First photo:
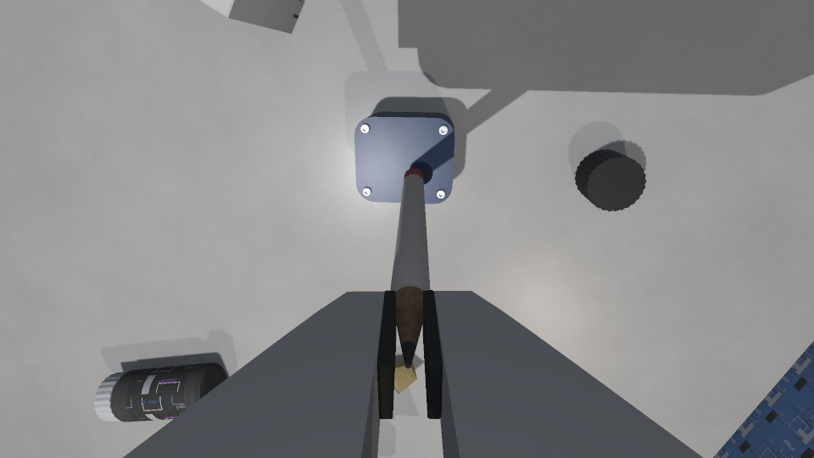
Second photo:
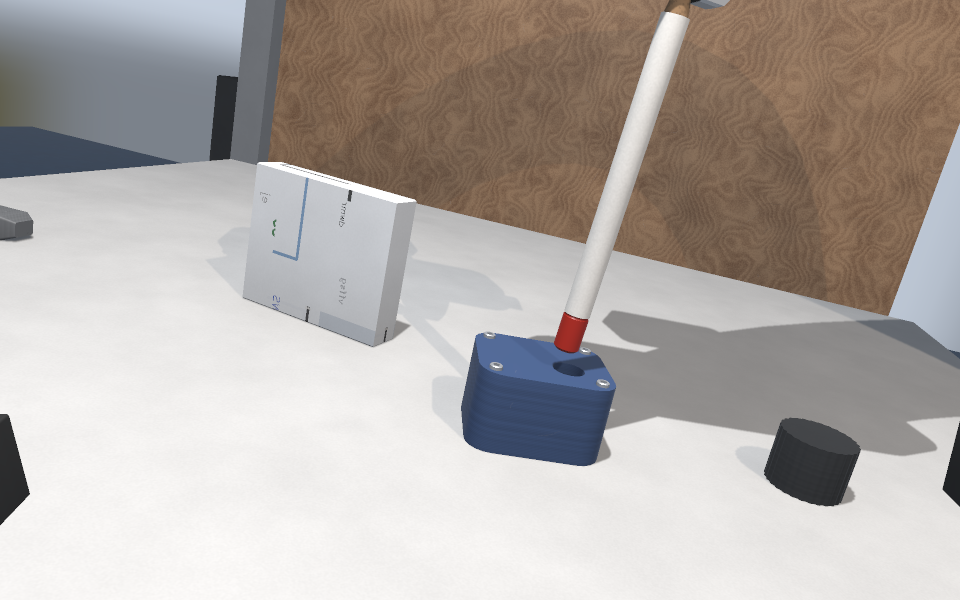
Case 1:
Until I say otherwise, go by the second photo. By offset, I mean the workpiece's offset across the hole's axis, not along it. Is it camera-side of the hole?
Yes.
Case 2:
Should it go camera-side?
No.
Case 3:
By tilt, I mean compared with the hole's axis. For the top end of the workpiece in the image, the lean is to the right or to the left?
right
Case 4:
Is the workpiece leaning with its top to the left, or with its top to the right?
Top to the right
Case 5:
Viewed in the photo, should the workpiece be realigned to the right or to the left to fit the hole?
Right
